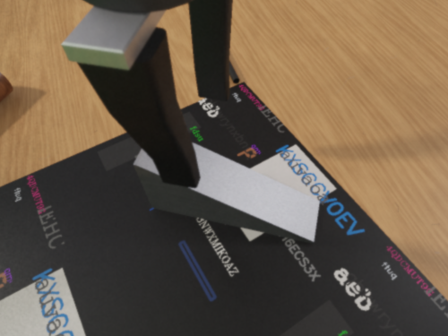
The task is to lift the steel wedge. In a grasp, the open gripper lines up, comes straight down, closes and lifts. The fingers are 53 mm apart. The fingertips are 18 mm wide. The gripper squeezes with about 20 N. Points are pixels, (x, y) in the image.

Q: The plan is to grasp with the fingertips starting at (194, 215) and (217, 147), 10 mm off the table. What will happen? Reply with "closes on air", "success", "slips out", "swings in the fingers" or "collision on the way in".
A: success
